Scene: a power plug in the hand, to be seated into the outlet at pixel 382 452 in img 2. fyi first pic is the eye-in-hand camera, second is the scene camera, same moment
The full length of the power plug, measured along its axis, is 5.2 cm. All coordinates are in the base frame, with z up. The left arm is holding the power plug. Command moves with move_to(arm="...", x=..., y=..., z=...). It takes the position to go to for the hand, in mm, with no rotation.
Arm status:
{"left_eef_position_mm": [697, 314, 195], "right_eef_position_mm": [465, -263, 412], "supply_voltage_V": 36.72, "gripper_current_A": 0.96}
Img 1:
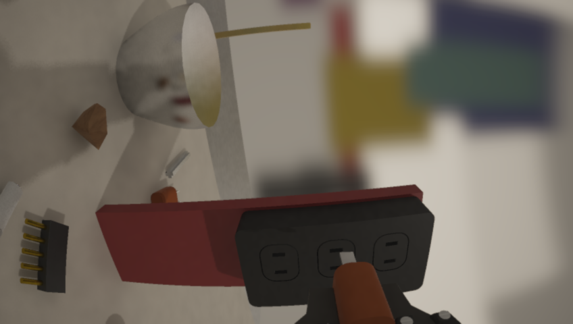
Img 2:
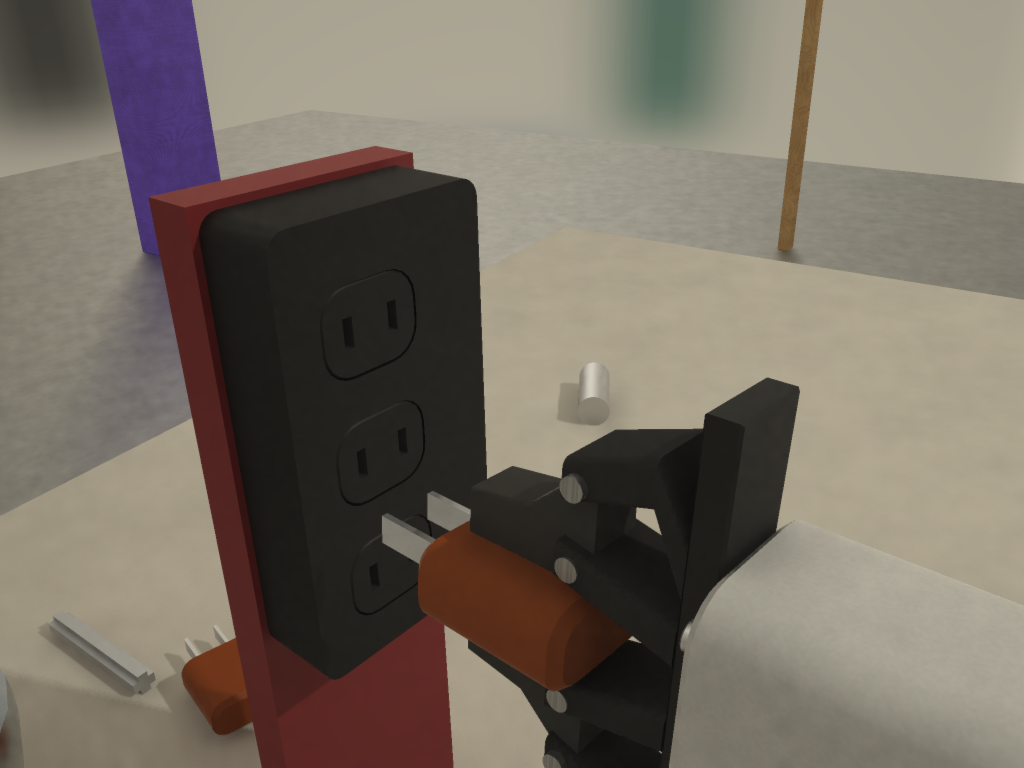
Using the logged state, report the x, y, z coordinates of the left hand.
[697, 314, 195]
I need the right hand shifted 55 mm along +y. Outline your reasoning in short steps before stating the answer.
Now at [465, -263, 412]
Move by [0, 55, 0]
x: 465 + 0 = 465
y: -263 + 55 = -208
z: 412 + 0 = 412
Final answer: move_to(arm="right", x=465, y=-208, z=412)
